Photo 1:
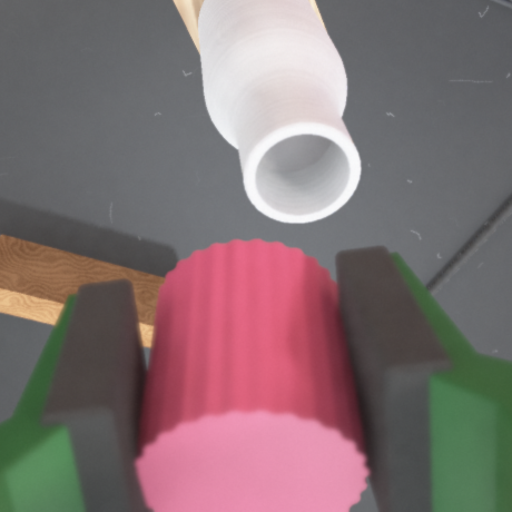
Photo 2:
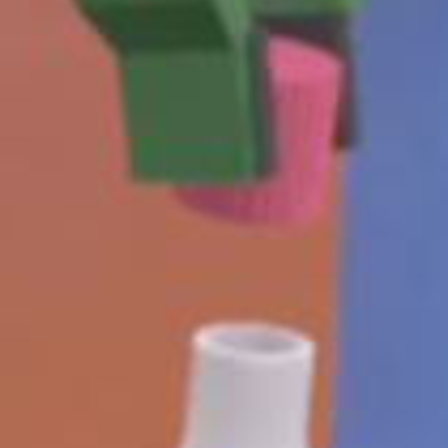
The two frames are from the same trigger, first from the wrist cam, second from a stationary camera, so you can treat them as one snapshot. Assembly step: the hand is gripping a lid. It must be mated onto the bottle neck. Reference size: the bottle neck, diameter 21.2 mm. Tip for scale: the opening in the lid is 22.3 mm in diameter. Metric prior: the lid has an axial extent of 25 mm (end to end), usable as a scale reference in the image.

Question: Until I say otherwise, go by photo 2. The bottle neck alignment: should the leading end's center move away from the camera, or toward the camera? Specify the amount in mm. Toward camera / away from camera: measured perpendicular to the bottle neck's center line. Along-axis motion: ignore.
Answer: away, 12 mm
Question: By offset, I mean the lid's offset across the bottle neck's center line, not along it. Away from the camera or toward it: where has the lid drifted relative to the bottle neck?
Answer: Toward it
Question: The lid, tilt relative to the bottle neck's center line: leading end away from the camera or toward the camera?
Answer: away
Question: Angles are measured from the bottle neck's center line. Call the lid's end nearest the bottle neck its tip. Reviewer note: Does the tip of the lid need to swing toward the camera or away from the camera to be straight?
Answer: The tip needs to swing 7° toward the camera.
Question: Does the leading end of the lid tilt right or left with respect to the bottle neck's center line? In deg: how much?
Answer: left, 2°
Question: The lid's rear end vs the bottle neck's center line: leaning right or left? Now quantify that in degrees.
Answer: right, 2°
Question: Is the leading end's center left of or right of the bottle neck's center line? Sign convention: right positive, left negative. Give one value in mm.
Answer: -3
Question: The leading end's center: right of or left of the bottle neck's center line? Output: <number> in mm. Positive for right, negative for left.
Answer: -3
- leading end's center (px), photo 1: [248, 307]
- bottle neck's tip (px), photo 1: [302, 175]
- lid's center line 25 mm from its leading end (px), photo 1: [250, 481]
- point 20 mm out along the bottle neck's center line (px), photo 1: [324, 246]
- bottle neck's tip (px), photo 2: [253, 341]
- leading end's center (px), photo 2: [246, 198]
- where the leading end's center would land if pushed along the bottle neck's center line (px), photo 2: [233, 358]
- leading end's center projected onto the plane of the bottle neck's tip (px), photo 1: [233, 194]
